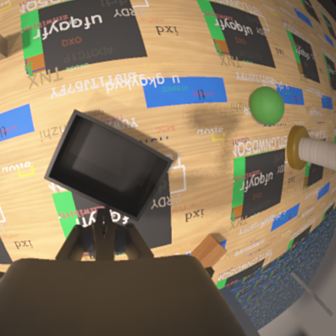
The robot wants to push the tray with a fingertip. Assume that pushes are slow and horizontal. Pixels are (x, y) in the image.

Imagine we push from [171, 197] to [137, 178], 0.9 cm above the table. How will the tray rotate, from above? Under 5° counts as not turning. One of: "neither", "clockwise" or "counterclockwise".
neither
